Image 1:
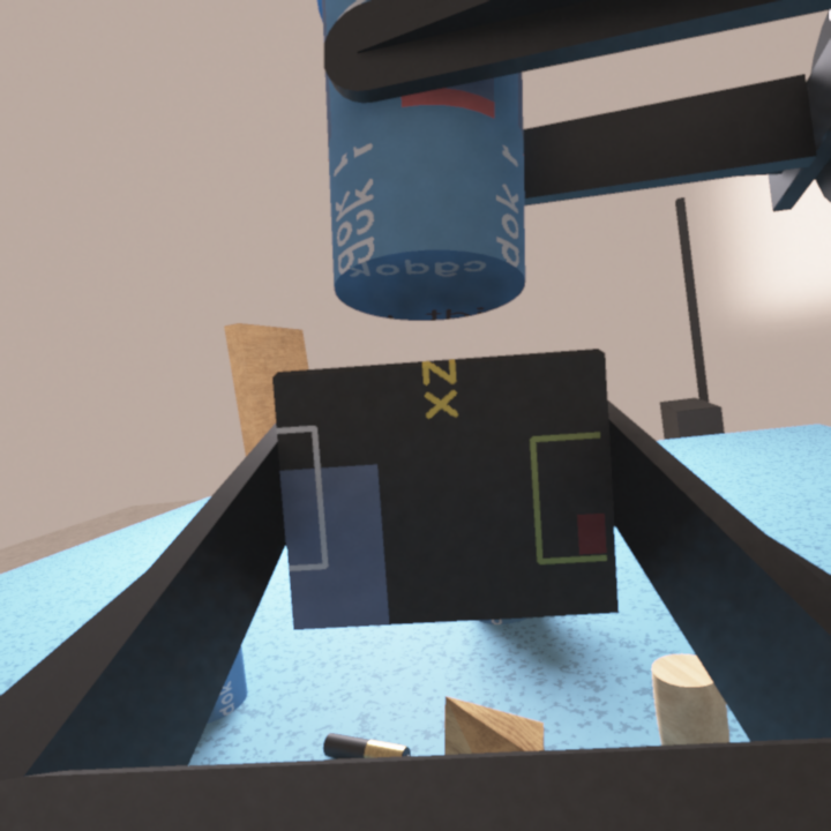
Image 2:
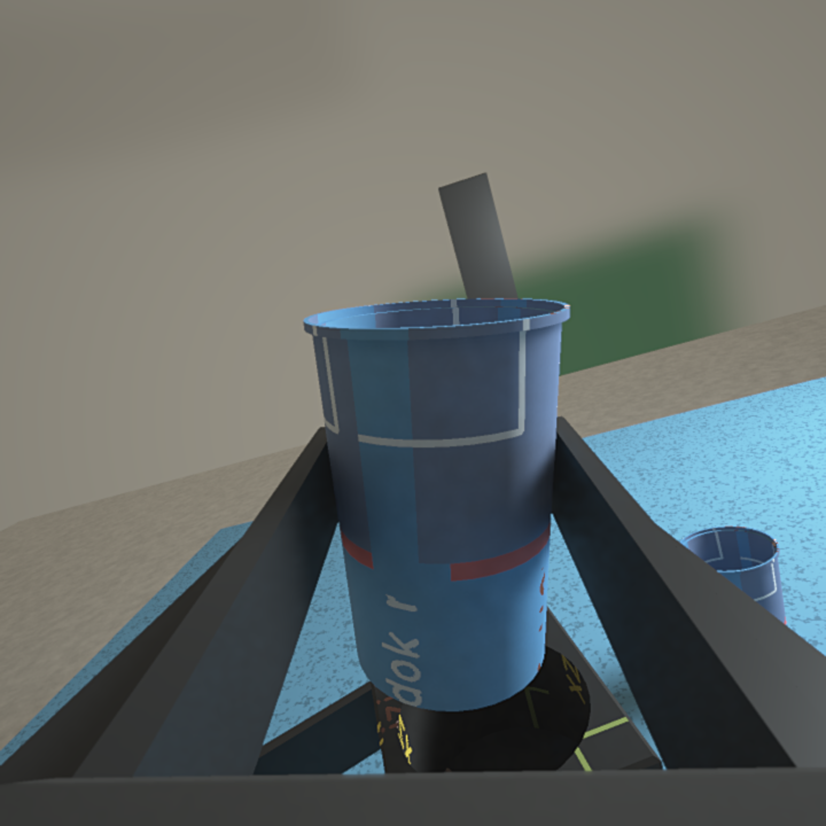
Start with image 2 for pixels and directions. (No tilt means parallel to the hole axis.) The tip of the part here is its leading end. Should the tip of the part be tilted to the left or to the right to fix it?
The tip should be tilted to the right.
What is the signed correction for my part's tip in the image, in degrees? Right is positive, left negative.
12.0°
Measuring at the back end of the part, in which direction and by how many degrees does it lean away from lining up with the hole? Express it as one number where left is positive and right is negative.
-12.0°
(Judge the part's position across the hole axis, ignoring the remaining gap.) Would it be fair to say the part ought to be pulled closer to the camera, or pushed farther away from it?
pulled
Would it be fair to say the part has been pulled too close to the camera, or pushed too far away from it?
pushed
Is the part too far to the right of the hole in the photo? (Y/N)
N
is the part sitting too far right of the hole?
no
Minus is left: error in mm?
-5.5 mm
